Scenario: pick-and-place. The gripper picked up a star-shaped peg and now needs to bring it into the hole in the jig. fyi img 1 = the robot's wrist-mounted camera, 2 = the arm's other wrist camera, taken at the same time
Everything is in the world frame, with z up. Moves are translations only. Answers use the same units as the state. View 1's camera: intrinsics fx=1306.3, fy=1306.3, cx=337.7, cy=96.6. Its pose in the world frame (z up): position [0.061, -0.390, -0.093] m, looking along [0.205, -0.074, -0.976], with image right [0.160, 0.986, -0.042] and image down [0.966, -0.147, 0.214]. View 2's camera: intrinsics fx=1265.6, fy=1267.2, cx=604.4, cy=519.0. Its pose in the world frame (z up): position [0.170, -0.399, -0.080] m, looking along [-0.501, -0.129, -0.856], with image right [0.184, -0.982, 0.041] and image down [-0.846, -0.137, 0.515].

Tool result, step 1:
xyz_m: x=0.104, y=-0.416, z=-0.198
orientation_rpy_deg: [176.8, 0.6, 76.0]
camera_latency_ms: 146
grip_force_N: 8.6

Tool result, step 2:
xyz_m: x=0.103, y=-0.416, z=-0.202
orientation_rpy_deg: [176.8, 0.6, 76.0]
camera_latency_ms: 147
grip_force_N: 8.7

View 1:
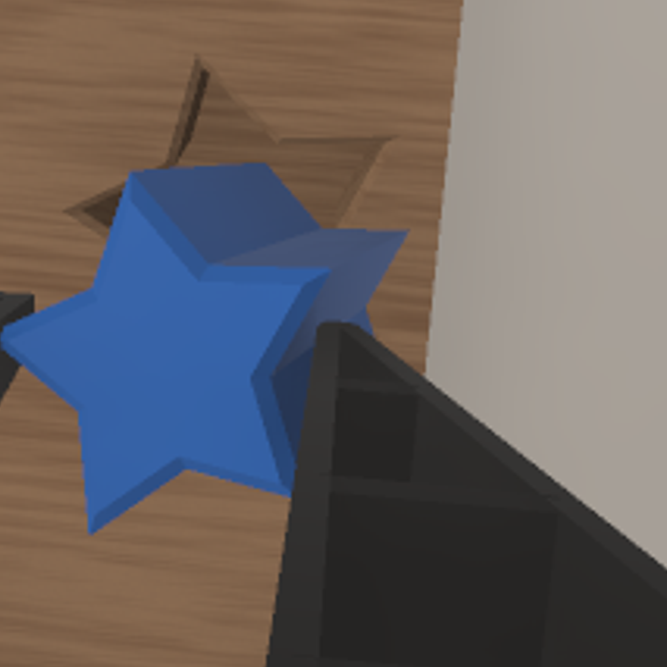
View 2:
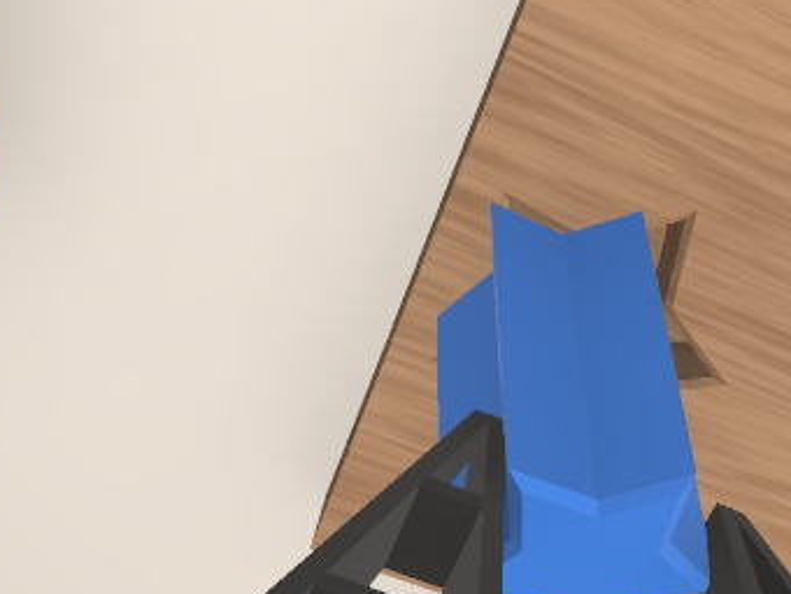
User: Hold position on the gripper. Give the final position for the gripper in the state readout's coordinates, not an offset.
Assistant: x=0.103, y=-0.416, z=-0.202

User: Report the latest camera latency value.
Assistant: 147 ms

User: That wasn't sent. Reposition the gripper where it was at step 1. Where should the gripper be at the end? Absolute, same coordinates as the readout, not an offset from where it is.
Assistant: x=0.104, y=-0.416, z=-0.198

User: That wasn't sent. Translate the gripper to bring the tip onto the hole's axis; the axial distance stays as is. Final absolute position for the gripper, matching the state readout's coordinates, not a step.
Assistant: x=0.096, y=-0.421, z=-0.202
